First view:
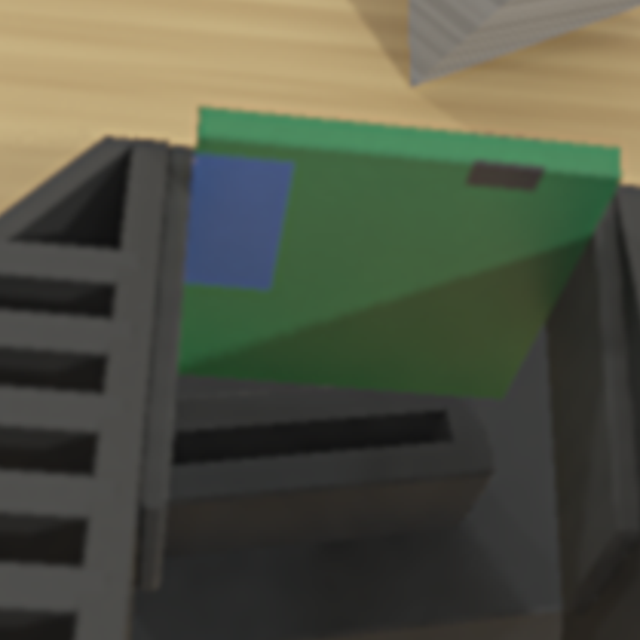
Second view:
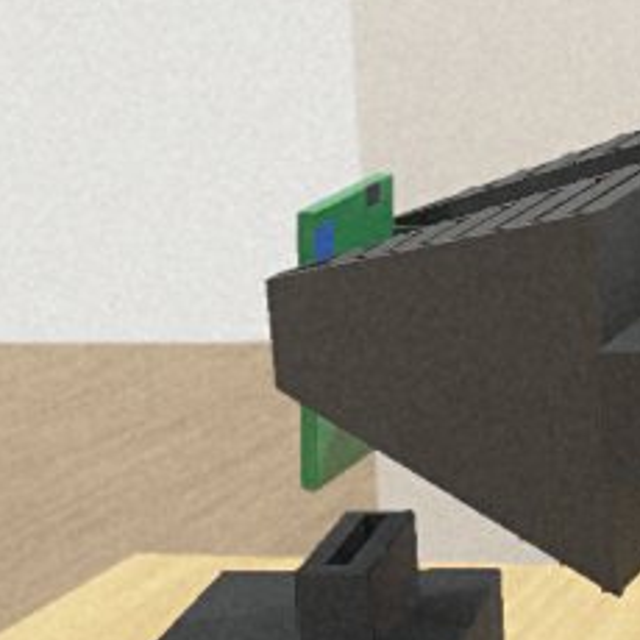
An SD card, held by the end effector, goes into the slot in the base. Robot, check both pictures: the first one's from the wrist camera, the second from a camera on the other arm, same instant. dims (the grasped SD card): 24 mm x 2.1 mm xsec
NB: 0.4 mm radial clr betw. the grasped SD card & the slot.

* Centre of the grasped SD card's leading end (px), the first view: x=341, y=375
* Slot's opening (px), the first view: x=299, y=438
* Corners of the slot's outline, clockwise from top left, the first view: x=136, y=434, x=446, y=409, x=454, y=441, x=141, y=468
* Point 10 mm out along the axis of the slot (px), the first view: x=322, y=377
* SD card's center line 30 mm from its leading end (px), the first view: x=407, y=158
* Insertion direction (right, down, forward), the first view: [-0.21, 0.49, 0.85]
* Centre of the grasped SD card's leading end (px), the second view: x=349, y=462
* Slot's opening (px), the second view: x=357, y=538
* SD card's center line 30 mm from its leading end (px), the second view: x=346, y=209
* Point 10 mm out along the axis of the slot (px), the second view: x=352, y=455
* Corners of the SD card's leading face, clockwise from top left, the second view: x=301, y=490, x=378, y=435, x=394, y=437, x=318, y=492
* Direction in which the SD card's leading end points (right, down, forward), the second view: [0.03, 0.94, 0.33]
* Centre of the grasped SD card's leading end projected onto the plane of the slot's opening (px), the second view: x=353, y=535
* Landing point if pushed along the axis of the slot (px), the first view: x=320, y=427

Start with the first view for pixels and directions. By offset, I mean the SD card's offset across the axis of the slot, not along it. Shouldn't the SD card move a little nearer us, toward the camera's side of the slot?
Yes

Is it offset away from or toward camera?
Away

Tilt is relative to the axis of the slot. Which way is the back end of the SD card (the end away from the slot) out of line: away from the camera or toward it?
Toward it

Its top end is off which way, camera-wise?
Toward the camera.

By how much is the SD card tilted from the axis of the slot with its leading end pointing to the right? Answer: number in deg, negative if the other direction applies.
2.2

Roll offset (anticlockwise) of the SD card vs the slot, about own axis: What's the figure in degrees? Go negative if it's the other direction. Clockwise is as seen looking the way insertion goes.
-11.4
